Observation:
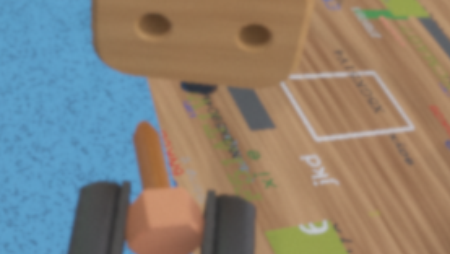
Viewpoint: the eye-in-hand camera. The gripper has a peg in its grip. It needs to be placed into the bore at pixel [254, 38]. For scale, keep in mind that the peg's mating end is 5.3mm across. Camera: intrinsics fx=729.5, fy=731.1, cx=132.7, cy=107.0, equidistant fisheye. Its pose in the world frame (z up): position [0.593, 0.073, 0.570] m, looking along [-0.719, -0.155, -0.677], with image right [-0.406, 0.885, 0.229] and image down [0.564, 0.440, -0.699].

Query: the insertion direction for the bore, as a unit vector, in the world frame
[-0.94, -0.32, 0.09]

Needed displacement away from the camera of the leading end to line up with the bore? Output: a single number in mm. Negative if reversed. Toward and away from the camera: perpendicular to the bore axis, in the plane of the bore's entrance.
-17.3

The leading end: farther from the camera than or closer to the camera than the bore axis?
farther

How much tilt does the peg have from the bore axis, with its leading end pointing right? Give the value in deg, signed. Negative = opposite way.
-15

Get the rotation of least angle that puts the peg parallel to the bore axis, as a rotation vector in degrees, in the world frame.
[-3, 6, -14]

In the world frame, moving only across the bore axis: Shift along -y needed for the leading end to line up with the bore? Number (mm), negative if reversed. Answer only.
-15.2

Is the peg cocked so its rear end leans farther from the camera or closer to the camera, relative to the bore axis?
closer

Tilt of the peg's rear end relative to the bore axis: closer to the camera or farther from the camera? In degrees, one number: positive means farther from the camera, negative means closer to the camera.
-3

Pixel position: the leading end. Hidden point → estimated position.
(143, 125)

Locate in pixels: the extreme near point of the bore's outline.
(256, 26)

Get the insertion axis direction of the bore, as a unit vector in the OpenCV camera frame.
[0.12, -0.74, 0.66]

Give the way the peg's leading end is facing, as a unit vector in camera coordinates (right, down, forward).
[-0.14, -0.70, 0.70]

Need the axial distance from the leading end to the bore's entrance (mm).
8.9 mm

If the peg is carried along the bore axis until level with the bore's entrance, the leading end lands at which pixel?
(148, 92)

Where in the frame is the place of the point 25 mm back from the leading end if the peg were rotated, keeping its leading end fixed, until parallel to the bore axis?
(127, 233)
